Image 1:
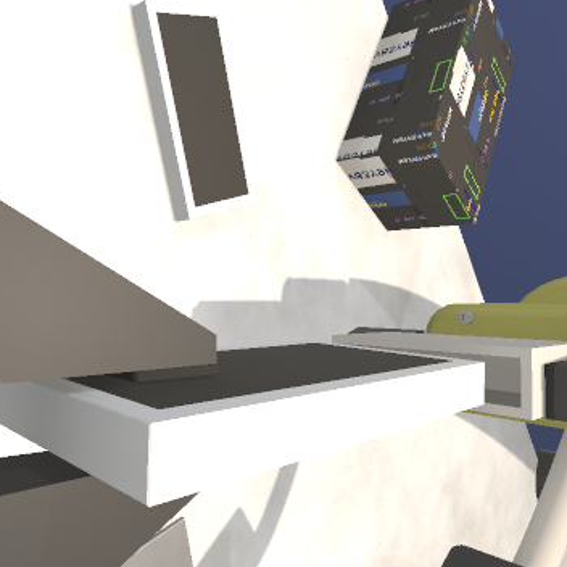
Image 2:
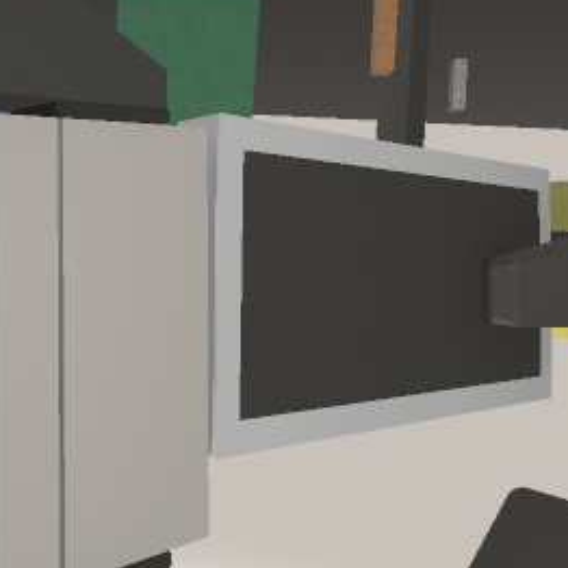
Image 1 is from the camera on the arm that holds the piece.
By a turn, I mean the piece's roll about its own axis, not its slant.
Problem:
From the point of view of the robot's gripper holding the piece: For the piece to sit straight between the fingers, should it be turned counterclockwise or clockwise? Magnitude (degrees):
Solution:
3° counterclockwise
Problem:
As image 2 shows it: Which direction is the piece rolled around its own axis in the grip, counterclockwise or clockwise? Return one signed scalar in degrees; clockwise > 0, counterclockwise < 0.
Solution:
-3
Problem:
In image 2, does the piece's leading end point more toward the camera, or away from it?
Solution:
Toward
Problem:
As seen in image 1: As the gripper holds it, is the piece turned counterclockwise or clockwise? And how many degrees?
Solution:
3° clockwise
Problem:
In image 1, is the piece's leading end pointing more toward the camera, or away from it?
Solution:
Away
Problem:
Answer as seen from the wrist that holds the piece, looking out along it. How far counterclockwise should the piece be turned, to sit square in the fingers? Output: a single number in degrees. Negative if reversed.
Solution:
3
